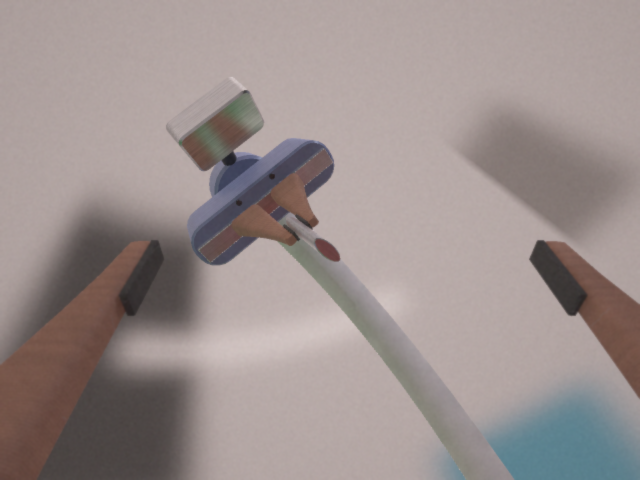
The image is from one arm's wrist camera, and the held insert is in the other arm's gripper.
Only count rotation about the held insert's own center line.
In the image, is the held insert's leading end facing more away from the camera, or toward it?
toward

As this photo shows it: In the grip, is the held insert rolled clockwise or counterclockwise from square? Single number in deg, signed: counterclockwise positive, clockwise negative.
11

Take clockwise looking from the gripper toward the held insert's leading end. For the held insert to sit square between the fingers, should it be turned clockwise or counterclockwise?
counterclockwise

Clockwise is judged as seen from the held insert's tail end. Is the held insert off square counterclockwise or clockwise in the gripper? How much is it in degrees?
11° clockwise
